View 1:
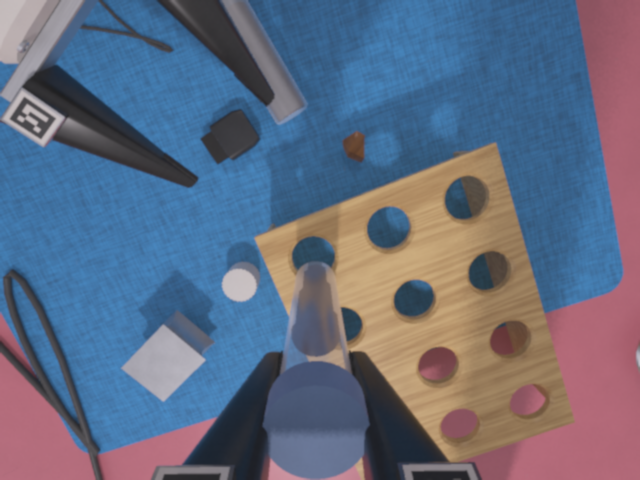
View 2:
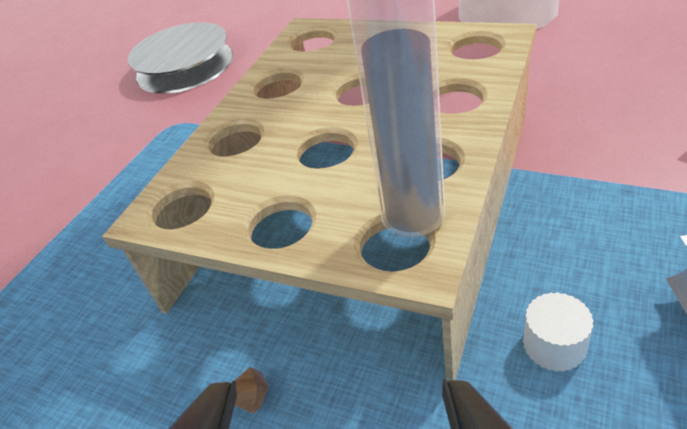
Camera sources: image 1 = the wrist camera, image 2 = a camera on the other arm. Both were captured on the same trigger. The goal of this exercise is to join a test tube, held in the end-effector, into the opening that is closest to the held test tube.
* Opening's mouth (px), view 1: (313, 258)
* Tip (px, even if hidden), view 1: (315, 280)
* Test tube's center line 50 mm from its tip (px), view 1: (315, 313)
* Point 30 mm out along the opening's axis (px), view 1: (313, 273)
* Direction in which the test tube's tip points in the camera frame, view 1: [-0.01, -0.21, 0.98]
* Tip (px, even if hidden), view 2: (413, 216)
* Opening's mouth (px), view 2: (394, 240)
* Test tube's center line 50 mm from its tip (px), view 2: (401, 108)
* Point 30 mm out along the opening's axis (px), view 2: (385, 180)
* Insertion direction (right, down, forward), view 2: [0.15, 0.71, 0.68]
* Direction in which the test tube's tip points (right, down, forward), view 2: [0.15, 0.71, 0.68]
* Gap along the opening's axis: 1.2 mm
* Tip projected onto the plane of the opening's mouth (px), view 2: (413, 218)
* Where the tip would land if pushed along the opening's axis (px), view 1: (315, 279)
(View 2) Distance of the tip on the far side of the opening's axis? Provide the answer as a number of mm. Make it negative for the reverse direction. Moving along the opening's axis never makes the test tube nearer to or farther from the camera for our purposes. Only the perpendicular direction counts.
+10.7
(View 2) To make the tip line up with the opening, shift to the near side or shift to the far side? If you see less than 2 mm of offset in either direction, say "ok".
Near side
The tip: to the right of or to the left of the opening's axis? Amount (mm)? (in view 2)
Right, 8.3 mm
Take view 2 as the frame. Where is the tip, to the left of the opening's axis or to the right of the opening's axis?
Right
